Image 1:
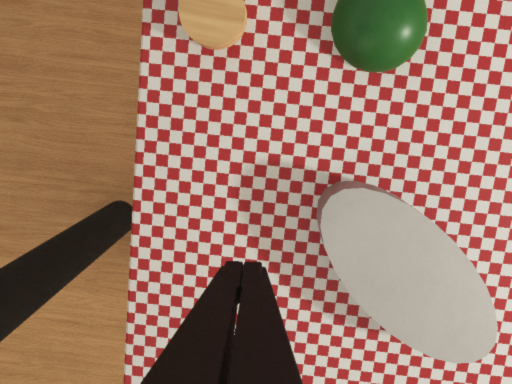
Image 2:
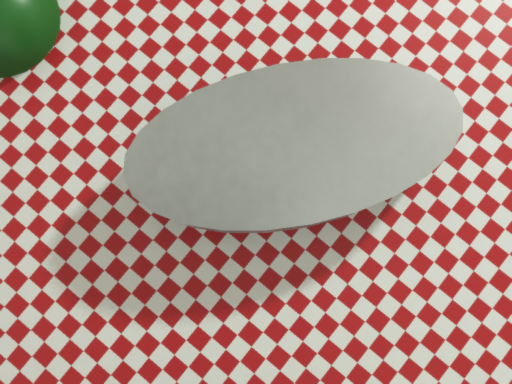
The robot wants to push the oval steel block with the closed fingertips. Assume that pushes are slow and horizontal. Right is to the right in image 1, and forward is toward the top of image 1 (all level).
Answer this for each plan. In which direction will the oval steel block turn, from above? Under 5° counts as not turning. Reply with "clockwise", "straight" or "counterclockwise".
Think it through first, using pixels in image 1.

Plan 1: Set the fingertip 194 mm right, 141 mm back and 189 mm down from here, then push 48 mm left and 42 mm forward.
Center of mass: (404, 270)
Path: (504, 358) to (447, 307)
Looking along the push, its line passes 1 mm right of the center of mass.
That leaves almost no lever to turn it.
Answer: straight
